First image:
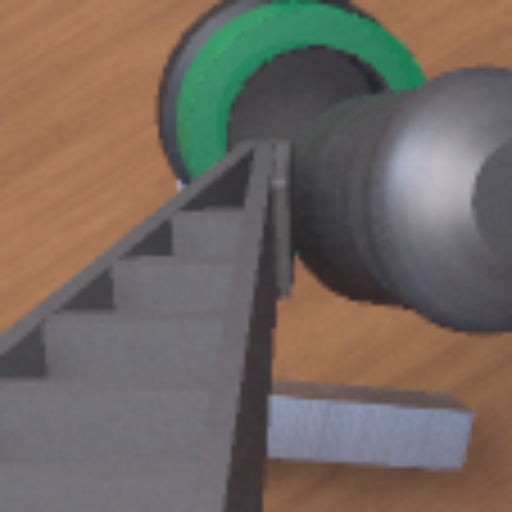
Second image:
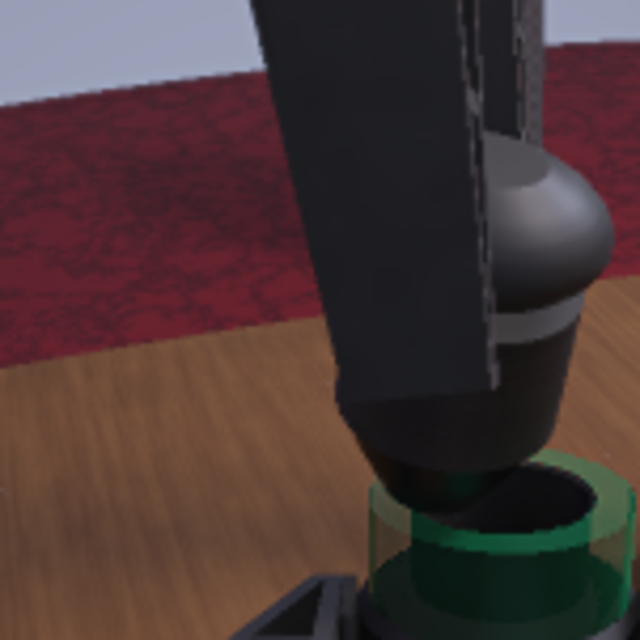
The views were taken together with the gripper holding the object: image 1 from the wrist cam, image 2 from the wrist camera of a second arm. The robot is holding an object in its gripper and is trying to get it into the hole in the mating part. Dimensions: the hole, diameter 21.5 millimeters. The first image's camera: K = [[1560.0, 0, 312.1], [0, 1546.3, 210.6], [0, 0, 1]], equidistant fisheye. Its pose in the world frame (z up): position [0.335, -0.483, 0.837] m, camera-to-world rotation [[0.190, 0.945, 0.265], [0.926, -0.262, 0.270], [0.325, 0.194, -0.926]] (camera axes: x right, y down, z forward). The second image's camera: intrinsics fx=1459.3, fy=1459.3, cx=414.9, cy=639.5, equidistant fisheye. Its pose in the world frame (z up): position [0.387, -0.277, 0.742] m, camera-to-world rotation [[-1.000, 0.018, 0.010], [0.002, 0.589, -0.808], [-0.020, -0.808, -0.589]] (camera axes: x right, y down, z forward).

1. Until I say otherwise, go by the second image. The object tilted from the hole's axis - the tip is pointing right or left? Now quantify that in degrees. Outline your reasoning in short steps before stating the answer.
Tip at (432, 480)
30 mm back along its center line: (469, 263)
If it were straight, that would be at (434, 232)
The difference has a component of 37.0 px right
At about 9.26 px/mm, that's 37.0 / 9.26 = 4.0 mm
Its rear end leans asin(4.0 / 30) = 8° that way, so its tip points left
Answer: Left, 8 degrees
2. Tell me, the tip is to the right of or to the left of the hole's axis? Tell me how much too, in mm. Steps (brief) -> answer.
Tip at (432, 480), hole at (502, 494)
Gap along the axis ≈ 2.0 mm
Pushed straight in, it lands at (432, 496)
Its miss has a component of 69.6 px left
Scale that way ≈ 8.4 px/mm
Offset = 69.6 / 8.4 = 8.3 mm
Answer: Left, 8.3 mm
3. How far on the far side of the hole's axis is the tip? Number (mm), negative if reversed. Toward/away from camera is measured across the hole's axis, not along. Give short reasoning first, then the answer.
The second image: tip at (432, 480), hole at (502, 494)
The first image: tip at (335, 198), hole at (314, 134)
Let g be the gap along the axis, d the offset away from the second image's camera, and s the offset to the right in the second image
s ≈ -8.3 mm
In the second image it looks 1.4 mm out along the axis: 0.92 g + 0.4 d + 0.01 s = 1.4
In the first image it looks 6.9 mm out along the axis: 0.26 g - 0.66 d - 0.7 s = 6.9
Solving: g = 2.0 mm, d = -0.9 mm
Answer: -0.9
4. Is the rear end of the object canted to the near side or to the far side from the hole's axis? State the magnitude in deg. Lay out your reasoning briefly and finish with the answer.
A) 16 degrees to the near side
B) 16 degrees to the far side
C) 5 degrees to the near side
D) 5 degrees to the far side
If it were straight, the object would be seen about 67° from end-on
It's seen about 51° from end-on
Its rear end leans 67 - 51 = 16° to the near side, so its tip points to the far side
Answer: A
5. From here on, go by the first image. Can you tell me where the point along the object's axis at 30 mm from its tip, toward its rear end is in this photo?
(460, 200)
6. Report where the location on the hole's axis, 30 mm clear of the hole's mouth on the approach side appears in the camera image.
(373, 177)
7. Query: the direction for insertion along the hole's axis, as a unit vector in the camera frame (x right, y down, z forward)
[-0.21, -0.20, 0.96]
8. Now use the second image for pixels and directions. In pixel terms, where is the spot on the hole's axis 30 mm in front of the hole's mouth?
(508, 249)
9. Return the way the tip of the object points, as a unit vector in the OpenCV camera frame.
[-0.12, 0.70, 0.71]
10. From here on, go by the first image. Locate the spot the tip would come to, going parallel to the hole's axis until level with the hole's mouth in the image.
(331, 195)
